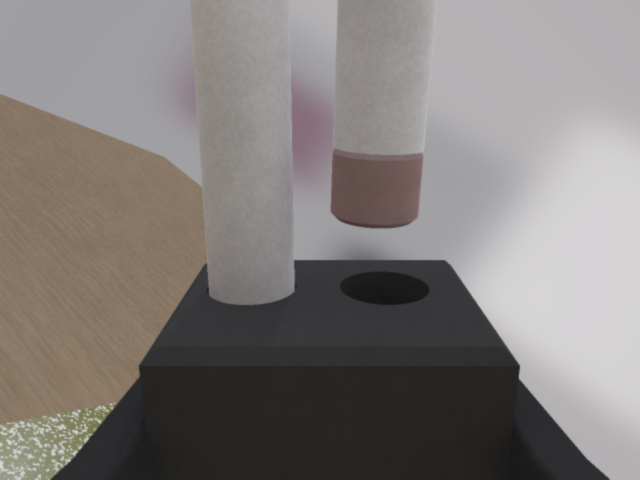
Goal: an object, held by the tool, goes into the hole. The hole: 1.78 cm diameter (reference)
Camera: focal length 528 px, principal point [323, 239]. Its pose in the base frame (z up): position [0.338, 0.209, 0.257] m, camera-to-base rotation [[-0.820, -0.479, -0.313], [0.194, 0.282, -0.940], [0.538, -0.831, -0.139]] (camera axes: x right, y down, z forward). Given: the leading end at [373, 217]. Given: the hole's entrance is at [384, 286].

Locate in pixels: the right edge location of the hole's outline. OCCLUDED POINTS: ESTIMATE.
[429, 288]

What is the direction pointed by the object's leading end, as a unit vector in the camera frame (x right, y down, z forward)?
[-0.03, 0.95, 0.31]

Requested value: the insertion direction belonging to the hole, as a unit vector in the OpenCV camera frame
[0.00, 0.96, 0.29]

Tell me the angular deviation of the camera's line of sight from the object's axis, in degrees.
74°

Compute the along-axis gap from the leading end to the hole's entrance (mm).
14 mm

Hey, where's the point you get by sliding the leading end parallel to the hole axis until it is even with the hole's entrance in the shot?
[371, 284]

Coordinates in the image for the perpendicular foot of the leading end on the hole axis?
[386, 219]

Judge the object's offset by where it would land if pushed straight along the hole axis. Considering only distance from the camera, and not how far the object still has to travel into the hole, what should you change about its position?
Move it closer to the camera

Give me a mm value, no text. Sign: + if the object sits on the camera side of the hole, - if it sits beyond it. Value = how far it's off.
-1

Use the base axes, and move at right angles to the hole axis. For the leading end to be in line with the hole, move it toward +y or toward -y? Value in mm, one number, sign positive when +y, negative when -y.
2

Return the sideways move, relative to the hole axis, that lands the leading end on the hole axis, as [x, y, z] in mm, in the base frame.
[-1.7, 1.8, 1.1]

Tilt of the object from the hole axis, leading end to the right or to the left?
Left

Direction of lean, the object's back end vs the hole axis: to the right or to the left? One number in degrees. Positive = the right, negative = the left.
2

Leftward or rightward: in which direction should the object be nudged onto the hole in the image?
Rightward

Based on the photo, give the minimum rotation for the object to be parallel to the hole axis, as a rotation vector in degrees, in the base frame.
[2, 1, -1]

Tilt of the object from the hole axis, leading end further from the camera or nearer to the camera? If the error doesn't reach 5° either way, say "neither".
neither

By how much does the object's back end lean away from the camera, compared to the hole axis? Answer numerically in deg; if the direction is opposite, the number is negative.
-1

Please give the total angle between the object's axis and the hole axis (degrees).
2°
